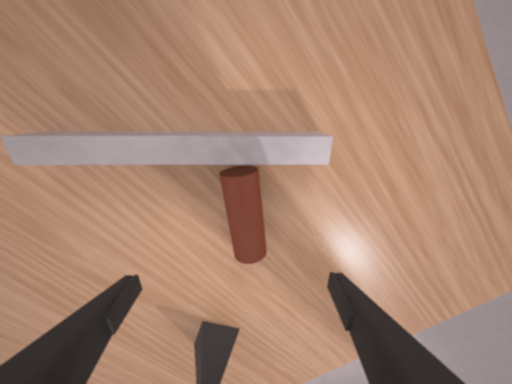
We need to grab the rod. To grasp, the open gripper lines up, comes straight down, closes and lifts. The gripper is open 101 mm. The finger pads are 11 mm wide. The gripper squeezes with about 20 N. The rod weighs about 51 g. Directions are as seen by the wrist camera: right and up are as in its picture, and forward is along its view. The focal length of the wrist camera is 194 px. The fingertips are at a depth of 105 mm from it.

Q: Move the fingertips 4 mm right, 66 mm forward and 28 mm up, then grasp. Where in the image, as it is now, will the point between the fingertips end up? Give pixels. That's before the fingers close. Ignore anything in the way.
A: (247, 214)

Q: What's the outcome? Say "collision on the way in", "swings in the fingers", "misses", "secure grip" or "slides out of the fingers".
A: secure grip
